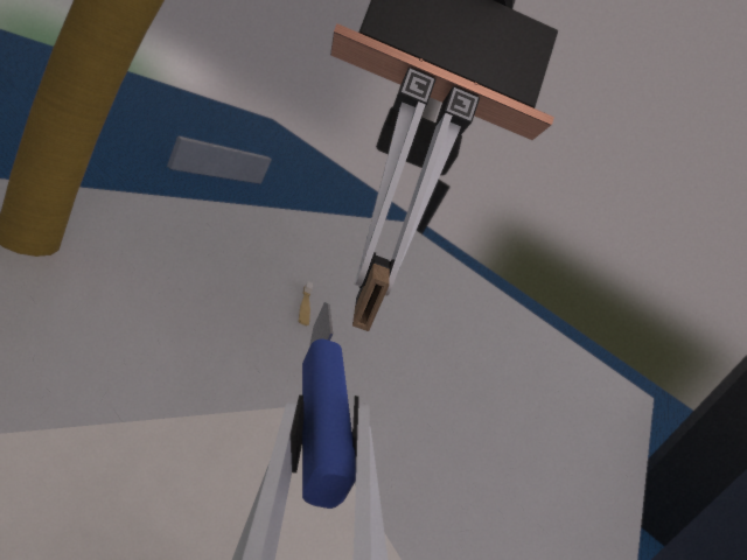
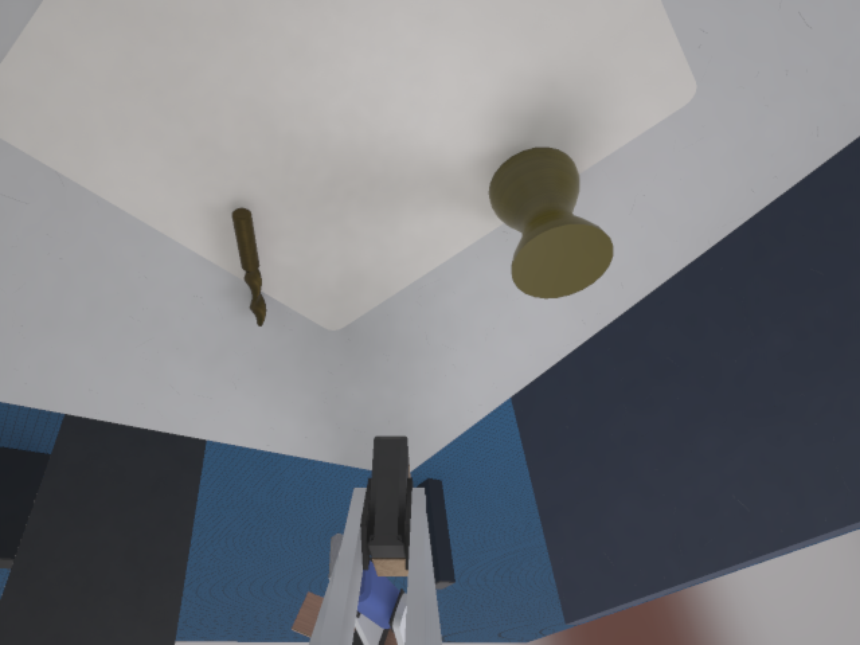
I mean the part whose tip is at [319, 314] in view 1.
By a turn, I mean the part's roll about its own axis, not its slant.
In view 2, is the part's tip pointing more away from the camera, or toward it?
toward
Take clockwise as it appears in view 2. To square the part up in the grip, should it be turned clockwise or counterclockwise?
clockwise
